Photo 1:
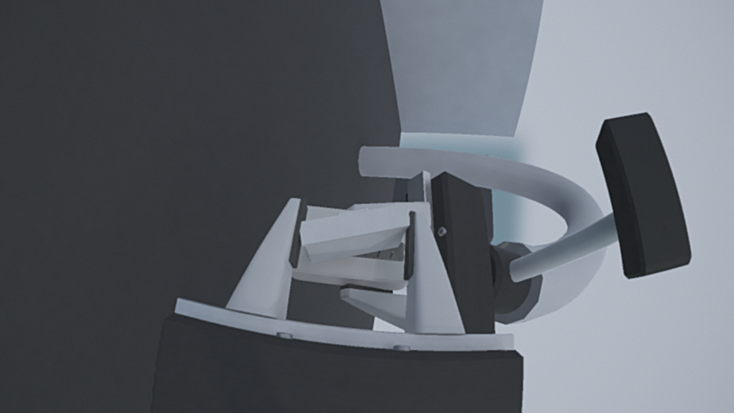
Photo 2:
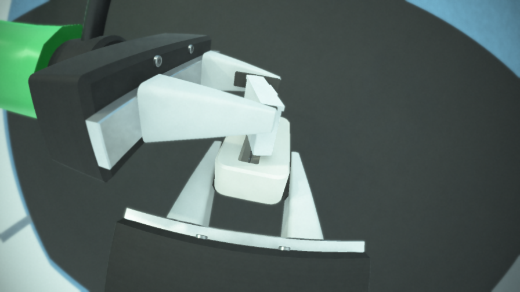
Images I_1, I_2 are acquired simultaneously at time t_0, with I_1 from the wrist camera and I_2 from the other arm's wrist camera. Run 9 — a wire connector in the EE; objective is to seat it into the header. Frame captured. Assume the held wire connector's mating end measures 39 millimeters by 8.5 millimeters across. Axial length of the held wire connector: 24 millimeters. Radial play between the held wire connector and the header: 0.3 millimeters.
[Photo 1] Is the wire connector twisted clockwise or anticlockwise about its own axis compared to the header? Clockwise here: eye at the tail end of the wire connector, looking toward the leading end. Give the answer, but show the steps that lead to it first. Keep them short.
Across its leading end, its midline runs from (309, 254) to (396, 238)
Matched to the header, that would run from (309, 241) to (398, 251)
So it's rolled about 18° anticlockwise
Answer: anticlockwise

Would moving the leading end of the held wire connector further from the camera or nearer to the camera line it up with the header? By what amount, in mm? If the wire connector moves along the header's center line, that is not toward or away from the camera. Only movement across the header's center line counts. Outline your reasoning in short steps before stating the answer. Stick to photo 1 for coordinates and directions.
Photo 1: leading end at (353, 246), header at (359, 247)
Photo 2: leading end at (254, 132), header at (254, 138)
Let g be the gap along the axis, d the offset away from photo 1's camera, and s the offset to the right in photo 1
s ≈ -2.7 mm
In photo 1 it looks 0.0 mm out along the axis: 0.34 g + 0.94 d + 0.03 s = 0.0
In photo 2 it looks 3.2 mm out along the axis: 0.85 g - 0.04 d - 0.52 s = 3.2
Solving: g = 2.1 mm, d = -0.7 mm
Answer: further, 0.7 mm

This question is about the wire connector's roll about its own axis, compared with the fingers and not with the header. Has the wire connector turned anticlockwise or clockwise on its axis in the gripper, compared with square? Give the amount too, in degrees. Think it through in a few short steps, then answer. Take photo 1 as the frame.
Across its leading end, its midline runs from (309, 254) to (396, 238)
Square in the fingers, that would run from (309, 241) to (398, 251)
So it's rolled about 18° anticlockwise
Answer: anticlockwise, 18°

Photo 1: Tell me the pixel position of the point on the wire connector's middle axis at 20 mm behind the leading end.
(355, 227)

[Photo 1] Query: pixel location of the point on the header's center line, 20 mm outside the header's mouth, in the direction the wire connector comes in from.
(362, 229)

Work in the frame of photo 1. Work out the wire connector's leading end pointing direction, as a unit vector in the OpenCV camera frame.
[-0.07, 0.47, 0.88]

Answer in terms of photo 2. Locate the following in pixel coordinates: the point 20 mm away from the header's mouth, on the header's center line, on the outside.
(260, 101)

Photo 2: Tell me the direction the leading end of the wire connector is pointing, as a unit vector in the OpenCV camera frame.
[-0.16, 0.83, 0.54]

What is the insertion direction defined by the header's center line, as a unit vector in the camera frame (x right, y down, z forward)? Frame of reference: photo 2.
[-0.15, 0.83, 0.54]

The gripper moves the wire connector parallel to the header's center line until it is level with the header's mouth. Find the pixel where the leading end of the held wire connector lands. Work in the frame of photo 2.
(254, 135)

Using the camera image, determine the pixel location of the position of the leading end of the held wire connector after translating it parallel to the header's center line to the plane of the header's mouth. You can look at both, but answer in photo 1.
(353, 248)
